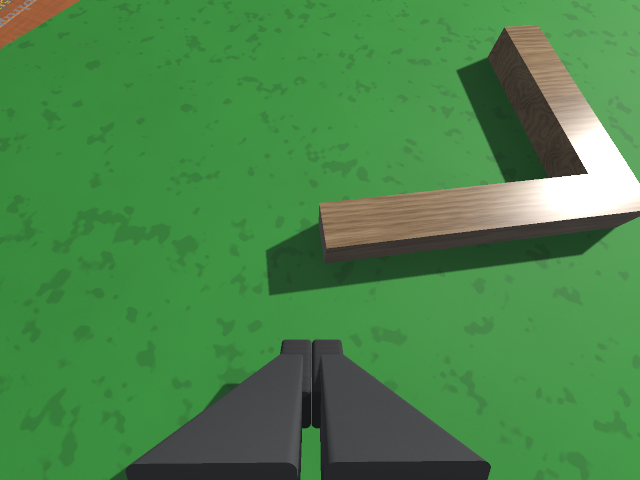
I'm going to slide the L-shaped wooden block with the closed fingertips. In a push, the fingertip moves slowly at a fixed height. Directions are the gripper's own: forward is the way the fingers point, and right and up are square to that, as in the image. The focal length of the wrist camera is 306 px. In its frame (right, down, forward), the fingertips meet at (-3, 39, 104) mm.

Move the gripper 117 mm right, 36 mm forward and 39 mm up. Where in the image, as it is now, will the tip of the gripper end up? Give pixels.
(594, 219)

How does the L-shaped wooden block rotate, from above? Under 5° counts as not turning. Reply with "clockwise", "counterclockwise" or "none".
none

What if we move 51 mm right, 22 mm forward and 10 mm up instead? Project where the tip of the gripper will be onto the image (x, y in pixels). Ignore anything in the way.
(439, 296)

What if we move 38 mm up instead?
(312, 252)
